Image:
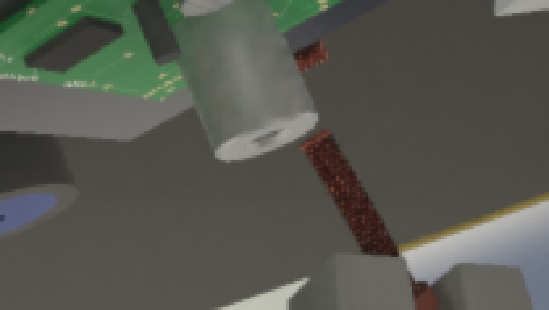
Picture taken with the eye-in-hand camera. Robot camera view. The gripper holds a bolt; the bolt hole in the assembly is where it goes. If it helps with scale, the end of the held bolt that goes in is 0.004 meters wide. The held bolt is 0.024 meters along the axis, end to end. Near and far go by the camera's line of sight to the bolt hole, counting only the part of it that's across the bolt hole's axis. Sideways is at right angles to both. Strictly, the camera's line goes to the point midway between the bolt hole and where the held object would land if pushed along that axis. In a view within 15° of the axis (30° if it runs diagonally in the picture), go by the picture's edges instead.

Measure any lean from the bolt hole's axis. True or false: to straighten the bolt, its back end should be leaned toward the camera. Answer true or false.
true
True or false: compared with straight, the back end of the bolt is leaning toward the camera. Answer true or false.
false
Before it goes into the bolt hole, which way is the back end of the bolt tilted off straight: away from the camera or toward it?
The back end is tilted 19° away from the camera.
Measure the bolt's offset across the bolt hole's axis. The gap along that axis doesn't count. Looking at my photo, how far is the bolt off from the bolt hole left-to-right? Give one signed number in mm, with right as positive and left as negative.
+5.0 mm
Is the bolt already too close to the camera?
Yes
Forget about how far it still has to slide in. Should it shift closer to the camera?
No
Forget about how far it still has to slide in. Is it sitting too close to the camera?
Yes
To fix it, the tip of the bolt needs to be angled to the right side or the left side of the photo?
It needs to be angled to the right side.
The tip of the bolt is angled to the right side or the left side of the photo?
It is angled to the left side.
